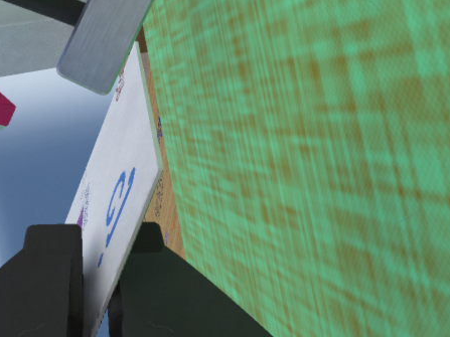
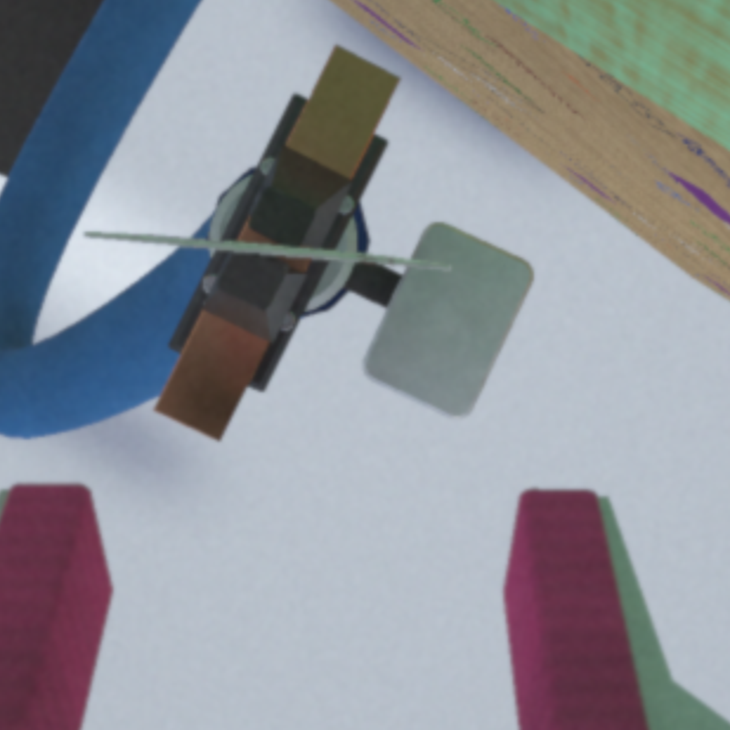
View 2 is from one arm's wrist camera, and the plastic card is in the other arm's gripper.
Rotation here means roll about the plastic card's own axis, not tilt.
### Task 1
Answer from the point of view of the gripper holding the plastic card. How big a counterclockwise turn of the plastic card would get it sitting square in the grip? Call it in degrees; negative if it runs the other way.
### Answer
21

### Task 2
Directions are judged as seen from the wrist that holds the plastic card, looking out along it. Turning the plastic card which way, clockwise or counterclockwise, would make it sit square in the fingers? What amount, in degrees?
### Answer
Counterclockwise, 21°
